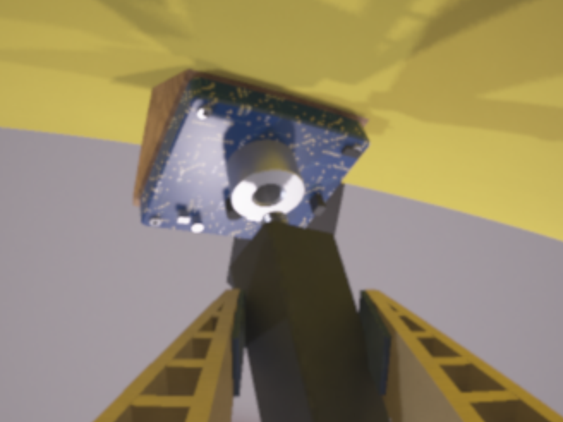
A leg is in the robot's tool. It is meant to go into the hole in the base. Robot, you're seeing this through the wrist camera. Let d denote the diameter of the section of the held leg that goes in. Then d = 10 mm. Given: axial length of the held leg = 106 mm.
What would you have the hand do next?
Shift the leg 2 mm towards the camera. Then slide it straight in.
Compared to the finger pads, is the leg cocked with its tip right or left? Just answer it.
left
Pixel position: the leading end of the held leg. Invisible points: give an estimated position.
[273, 218]
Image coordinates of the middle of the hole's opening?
[268, 195]
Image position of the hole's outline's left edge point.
[253, 199]
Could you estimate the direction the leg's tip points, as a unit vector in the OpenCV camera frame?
[-0.19, -0.86, 0.48]
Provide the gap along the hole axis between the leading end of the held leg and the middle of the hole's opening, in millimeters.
9 mm
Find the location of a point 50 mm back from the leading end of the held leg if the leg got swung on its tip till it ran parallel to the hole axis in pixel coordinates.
[305, 346]
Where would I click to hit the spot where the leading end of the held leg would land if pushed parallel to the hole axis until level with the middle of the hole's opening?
[268, 199]
